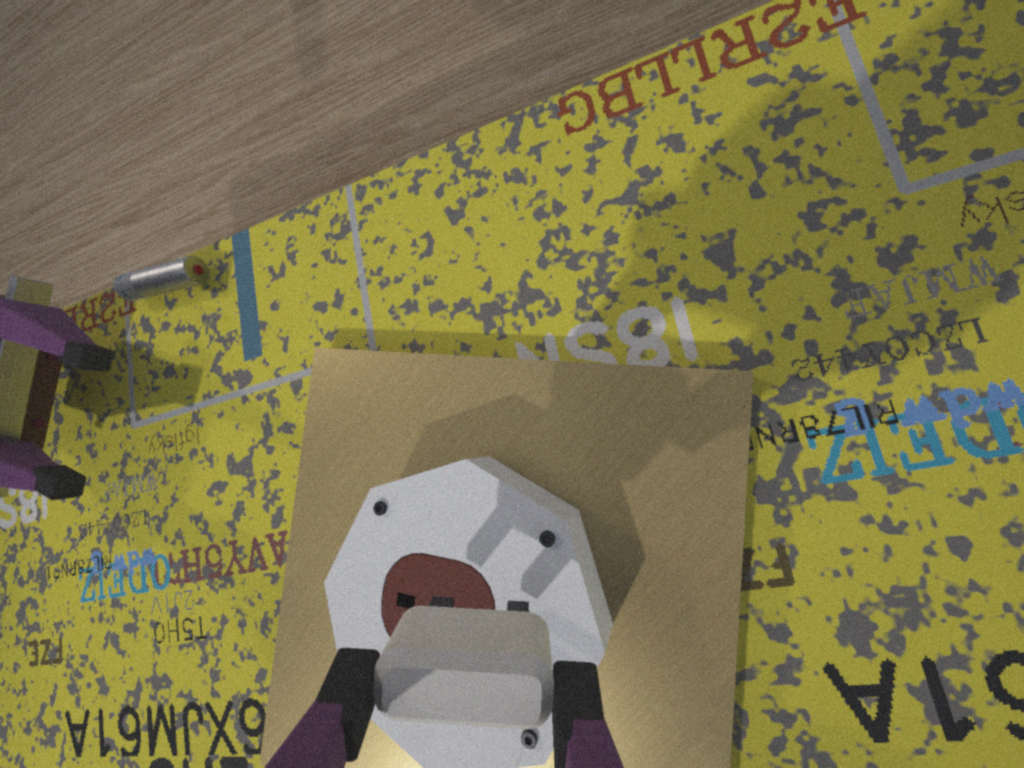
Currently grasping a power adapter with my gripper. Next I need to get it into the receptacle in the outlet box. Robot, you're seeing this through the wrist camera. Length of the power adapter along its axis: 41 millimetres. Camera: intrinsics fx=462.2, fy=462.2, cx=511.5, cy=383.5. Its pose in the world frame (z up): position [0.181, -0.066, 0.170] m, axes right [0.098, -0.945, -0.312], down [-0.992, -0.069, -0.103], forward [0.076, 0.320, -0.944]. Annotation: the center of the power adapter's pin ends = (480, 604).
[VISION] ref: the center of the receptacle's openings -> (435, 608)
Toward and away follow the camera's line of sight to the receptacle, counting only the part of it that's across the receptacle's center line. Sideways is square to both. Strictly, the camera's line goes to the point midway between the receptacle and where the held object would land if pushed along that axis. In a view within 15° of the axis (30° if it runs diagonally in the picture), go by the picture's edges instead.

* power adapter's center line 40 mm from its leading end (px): (462, 692)
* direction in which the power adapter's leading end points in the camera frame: [0.03, 0.02, 1.00]
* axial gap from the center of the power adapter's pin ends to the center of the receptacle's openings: 7 mm
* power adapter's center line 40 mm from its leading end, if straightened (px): (409, 670)
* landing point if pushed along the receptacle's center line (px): (489, 596)

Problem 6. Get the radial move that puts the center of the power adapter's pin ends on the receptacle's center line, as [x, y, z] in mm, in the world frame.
[-7.4, 17.6, 0.0]

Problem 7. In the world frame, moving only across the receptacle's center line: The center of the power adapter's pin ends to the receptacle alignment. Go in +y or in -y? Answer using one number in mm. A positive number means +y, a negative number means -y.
18

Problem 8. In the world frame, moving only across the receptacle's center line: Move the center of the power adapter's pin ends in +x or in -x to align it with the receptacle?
-x

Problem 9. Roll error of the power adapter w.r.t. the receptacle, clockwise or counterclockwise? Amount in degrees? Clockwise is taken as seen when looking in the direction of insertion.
counterclockwise, 2.6°

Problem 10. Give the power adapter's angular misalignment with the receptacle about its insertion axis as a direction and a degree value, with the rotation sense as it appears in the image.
anticlockwise 2.6 deg

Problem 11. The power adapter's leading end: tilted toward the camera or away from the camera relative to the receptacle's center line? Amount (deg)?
away, 9.7°

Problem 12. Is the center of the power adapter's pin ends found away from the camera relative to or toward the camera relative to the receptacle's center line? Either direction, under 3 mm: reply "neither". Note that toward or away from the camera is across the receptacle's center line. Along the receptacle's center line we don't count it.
toward

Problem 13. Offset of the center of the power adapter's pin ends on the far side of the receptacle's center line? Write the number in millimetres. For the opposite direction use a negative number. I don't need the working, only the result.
-18

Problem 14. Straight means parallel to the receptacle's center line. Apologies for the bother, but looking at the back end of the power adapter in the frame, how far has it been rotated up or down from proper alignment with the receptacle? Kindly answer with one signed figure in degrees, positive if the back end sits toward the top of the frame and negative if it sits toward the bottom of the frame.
-14.4°

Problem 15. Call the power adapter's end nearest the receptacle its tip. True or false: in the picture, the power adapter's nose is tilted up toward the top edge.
True

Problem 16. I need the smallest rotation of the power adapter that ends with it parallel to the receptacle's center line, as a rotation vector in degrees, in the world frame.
[-17, 3, 0]

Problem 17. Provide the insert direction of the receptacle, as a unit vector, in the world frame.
[0.00, 0.00, -1.00]
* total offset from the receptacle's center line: 19 mm
